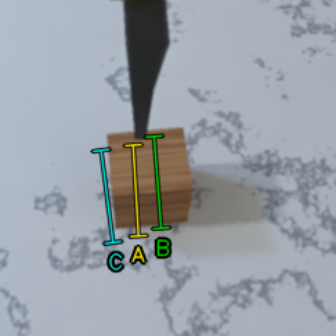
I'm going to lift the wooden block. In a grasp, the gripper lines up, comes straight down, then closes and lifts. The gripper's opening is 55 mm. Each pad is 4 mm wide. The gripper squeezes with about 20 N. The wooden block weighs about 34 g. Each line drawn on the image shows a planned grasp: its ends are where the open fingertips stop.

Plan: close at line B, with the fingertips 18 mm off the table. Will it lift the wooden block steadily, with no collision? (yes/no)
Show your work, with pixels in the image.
Open fingertips: [154, 136] and [161, 228]
Way in: clear.
The fingers overlap it by 21 mm from their tips.
Width at the pads: 35 mm
Once gripped, the pads press on it head-on.
Weight: about 34 g
Center of mass: [148, 179], 5 mm horizontally from the middle of where it's gripped
The pads can hold that.
Answer: yes
